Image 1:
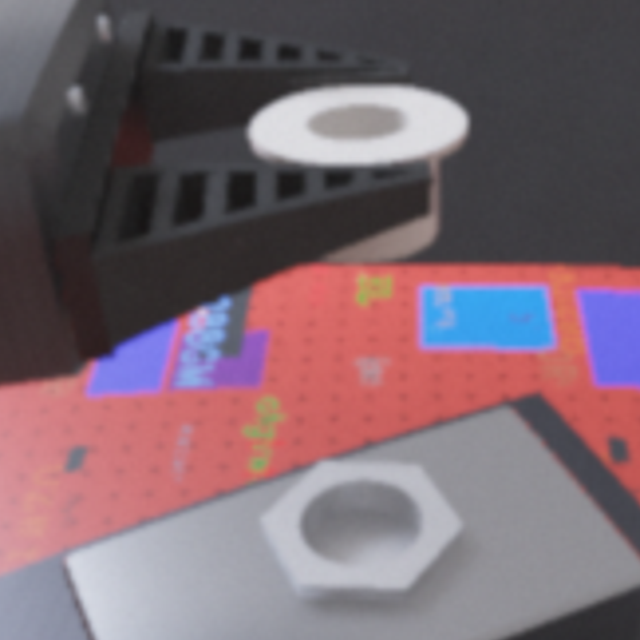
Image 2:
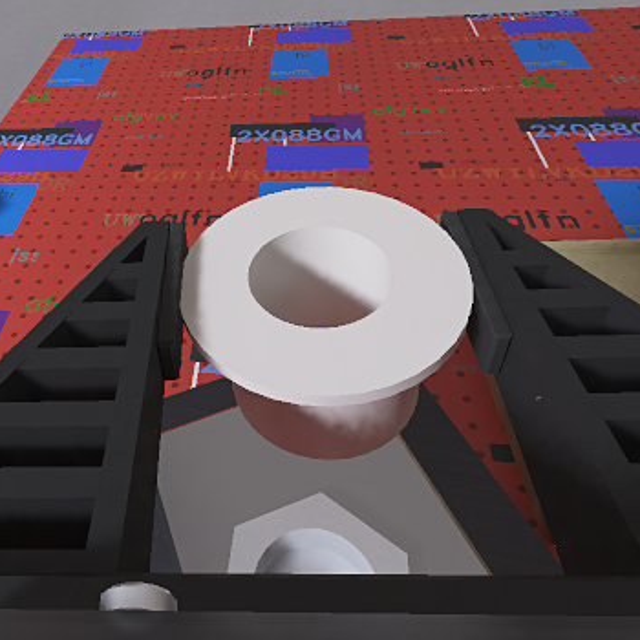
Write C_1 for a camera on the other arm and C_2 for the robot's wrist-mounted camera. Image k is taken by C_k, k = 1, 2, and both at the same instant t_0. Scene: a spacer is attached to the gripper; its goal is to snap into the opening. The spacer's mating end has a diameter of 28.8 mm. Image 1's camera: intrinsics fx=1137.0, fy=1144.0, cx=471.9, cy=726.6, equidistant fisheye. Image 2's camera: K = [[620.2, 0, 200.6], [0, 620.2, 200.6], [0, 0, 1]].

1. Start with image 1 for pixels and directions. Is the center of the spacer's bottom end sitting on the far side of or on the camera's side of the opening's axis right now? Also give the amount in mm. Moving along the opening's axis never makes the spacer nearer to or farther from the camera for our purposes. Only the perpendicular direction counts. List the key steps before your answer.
Image 1: leading end at [361, 228], opening at [361, 521]
Image 2: leading end at [322, 374], opening at [315, 593]
Let g be the gap along the axis, d the offset away from image 1's camera, and s the offset to the right in image 1
s ≈ 2.7 mm
In image 1 it looks 56.8 mm out along the axis: 0.72 g + 0.69 d = 56.8
In image 2 it looks 0.3 mm across the axis (right is positive): -1.0 d - 0.1 s = 0.3
Solving: g = 79.4 mm, d = -0.6 mm
Answer: camera's side, 0.6 mm

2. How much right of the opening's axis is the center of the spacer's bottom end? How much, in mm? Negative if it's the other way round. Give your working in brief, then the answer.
Leading end at [361, 228], opening at [361, 521]
Gap along the axis ≈ 79.5 mm
Pushed straight in, it lands at [372, 522]
Its miss has a component of 11.2 px right
Scale that way ≈ 4.19 px/mm
Offset = 11.2 / 4.19 = 2.7 mm
Answer: +2.7

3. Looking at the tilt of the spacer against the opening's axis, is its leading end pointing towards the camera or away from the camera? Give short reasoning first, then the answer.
Leading end at [361, 228]
20 mm back along its center line: [358, 133]
If it were straight, that would be at [359, 135]
The difference has a component of 1.9 px away from the camera
At about 2.22 px/mm, that's 1.9 / 2.22 = 0.9 mm
Its back end leans asin(0.9 / 20) = 3° that way, so its leading end points towards the camera
Answer: towards

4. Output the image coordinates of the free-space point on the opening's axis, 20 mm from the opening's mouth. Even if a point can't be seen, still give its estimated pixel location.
[357, 457]

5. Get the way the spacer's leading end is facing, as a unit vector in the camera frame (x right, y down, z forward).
[-0.03, 0.62, 0.79]

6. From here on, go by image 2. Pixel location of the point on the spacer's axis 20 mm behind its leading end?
[319, 285]

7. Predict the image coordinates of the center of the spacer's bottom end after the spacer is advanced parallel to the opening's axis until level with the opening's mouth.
[317, 581]
